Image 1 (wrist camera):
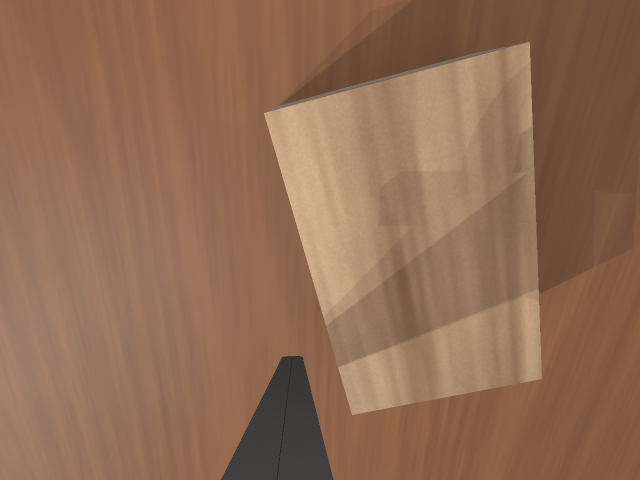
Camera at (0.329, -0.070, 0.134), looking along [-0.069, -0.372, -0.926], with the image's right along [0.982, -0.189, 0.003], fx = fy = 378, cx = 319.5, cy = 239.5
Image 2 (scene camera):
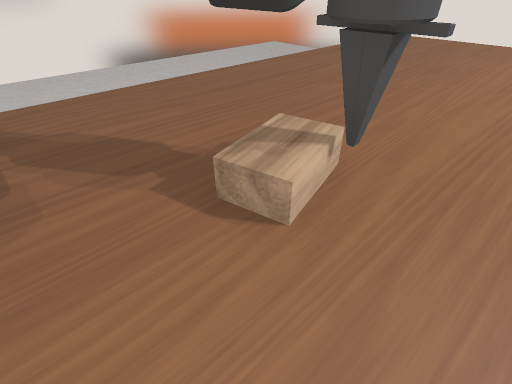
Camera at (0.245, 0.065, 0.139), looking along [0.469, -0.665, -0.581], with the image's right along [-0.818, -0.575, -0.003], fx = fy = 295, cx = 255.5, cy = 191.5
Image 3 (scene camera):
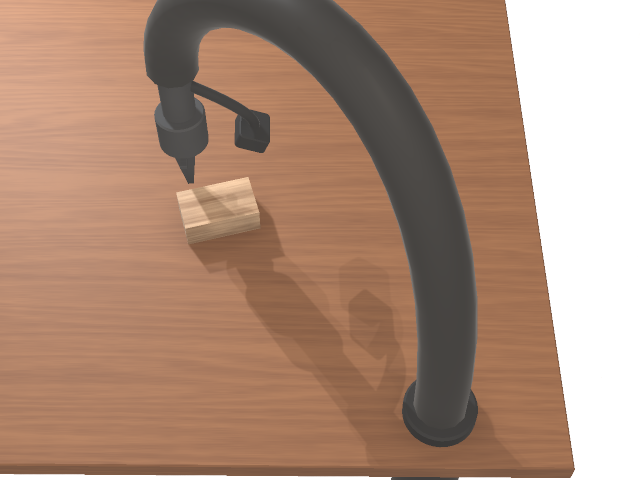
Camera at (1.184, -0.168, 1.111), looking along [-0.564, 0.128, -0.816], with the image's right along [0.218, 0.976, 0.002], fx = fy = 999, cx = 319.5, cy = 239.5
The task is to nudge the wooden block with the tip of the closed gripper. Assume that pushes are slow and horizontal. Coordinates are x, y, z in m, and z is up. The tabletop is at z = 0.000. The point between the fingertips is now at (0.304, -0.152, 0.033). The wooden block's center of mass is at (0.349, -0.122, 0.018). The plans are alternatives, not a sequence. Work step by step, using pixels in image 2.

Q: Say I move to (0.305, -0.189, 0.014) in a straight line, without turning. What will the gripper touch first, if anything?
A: Path of the gripper's tip: (352, 144) to (362, 148)
Height above the table: 0.033 m to 0.014 m
Nothing is in the way.
Answer: Nothing

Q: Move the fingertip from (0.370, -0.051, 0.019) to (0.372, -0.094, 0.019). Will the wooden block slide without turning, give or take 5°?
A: Center of mass: (283, 160)
Path: (205, 192) to (240, 165)
Looking along the push, its line passes 0.025 m left of the center of mass.
Pushing on the left turns it clockwise.
Answer: No.

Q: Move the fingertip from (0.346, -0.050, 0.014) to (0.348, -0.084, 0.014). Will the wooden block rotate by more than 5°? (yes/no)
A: Center of mass: (283, 160)
Path: (231, 211) to (258, 187)
Looking along the push, its line passes 0.001 m left of the center of mass.
That leaves almost no lever to turn it.
Answer: no

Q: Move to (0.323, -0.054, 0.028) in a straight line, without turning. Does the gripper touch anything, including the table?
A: Path of the gripper's tip: (352, 144) to (263, 203)
Height above the table: 0.033 m to 0.028 m
After 0.040 m, a finger hits the wooden block at (314, 158).
Answer: Yes

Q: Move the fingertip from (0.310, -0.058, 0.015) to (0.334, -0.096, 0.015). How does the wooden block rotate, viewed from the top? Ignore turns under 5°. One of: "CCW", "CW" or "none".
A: Center of mass: (283, 160)
Path: (284, 224) to (282, 183)
Looking along the push, its line passes 0.001 m left of the center of mass.
That leaves almost no lever to turn it.
Answer: none

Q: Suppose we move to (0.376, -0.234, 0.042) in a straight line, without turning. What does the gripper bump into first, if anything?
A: Path of the gripper's tip: (352, 144) to (315, 92)
Height above the table: 0.033 m to 0.042 m
After 0.018 m, a finger hits the wooden block at (339, 132).
Answer: The wooden block
